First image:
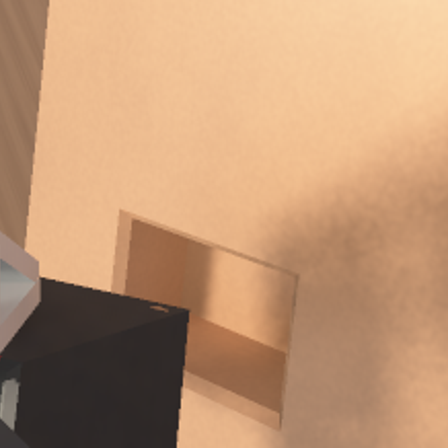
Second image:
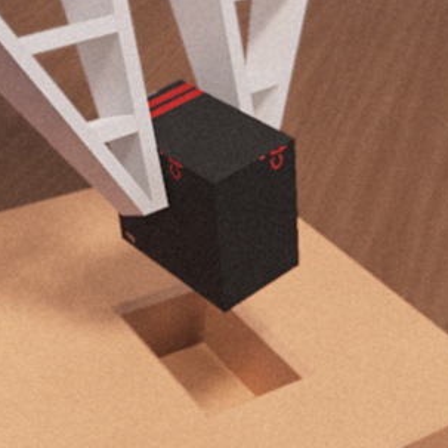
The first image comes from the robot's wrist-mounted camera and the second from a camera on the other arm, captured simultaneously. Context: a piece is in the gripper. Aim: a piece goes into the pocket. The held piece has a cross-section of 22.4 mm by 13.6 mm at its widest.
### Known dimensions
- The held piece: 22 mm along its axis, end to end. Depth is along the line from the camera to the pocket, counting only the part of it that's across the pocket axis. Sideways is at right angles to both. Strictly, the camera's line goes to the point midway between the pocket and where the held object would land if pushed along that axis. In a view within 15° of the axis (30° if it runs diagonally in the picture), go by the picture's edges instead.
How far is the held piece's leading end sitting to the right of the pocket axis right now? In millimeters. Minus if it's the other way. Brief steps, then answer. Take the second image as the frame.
Leading end at (208, 254), pocket at (208, 339)
Gap along the axis ≈ 15.0 mm
Pushed straight in, it lands at (202, 340)
Its miss has a component of 6.6 px to the left
Scale that way ≈ 6.83 px/mm
Offset = 6.6 / 6.83 = 1.0 mm
Answer: -1.0

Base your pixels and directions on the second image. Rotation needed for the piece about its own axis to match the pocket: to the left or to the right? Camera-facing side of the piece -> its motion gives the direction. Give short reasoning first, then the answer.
Across its leading end, its midline runs from (174, 275) to (240, 235)
Matched to the pocket, that would run from (171, 272) to (243, 238)
So it's rolled about 8° to the right
Answer: Left

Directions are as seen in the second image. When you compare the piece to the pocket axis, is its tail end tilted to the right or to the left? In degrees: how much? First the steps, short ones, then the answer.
Leading end at (208, 254)
20 mm back along its center line: (197, 134)
If it were straight, that would be at (217, 128)
The difference has a component of 19.4 px to the left
At about 7.62 px/mm, that's 19.4 / 7.62 = 2.5 mm
Its tail end leans asin(2.5 / 20) = 7° that way, so its leading end points to the right
Answer: Left, 7 degrees

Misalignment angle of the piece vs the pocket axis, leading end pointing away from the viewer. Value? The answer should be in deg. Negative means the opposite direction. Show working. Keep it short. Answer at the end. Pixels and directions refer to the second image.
If it were straight, the piece would be seen about 56° from end-on
It's seen about 51° from end-on
Its tail end leans 56 - 51 = 5° toward the viewer, so its leading end points away from the viewer
Answer: 5
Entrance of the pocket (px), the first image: (195, 314)
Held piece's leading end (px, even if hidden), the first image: (101, 357)
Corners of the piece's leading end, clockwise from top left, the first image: (35, 280), (188, 314), (175, 444), (21, 398)
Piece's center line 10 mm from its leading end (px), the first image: (23, 384)
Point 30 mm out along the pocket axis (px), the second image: (222, 161)
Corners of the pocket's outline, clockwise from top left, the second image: (120, 308), (208, 279), (303, 372), (209, 409)
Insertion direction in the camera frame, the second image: [-0.04, 0.90, 0.44]
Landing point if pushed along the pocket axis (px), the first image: (198, 306)

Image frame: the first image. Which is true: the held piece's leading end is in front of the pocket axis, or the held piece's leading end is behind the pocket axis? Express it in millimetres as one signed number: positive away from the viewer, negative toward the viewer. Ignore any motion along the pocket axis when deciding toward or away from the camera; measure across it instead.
-0.8

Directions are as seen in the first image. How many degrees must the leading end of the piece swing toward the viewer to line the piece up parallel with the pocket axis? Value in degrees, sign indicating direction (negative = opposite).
6

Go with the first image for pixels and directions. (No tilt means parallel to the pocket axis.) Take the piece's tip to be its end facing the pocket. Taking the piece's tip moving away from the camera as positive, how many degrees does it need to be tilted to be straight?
-6°
